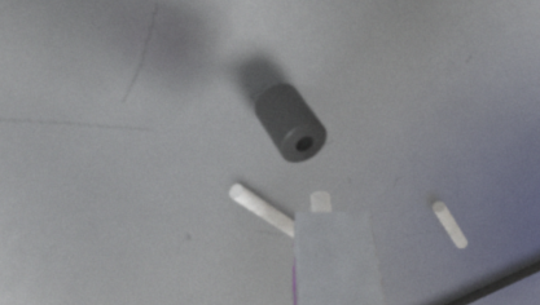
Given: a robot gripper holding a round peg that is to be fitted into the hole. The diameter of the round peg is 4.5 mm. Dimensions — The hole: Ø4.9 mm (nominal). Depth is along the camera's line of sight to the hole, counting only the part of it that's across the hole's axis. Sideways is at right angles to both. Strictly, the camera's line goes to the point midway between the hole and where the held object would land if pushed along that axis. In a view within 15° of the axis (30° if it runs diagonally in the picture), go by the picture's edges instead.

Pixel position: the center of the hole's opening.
(304, 143)

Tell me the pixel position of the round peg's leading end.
(320, 196)

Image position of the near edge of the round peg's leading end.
(317, 191)

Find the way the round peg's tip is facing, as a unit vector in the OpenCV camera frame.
[0.00, -0.79, 0.61]

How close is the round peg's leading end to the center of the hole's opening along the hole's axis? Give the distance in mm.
13.5 mm

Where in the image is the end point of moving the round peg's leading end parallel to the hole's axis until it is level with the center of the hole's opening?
(296, 160)

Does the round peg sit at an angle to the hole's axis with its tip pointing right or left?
Right

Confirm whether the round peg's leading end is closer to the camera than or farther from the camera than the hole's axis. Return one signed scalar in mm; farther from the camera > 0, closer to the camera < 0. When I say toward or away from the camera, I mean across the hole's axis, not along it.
3.2

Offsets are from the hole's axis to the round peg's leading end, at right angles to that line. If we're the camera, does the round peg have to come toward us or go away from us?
toward us

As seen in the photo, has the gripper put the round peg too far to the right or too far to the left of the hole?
It has put it too far to the left.

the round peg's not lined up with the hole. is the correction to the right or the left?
to the right
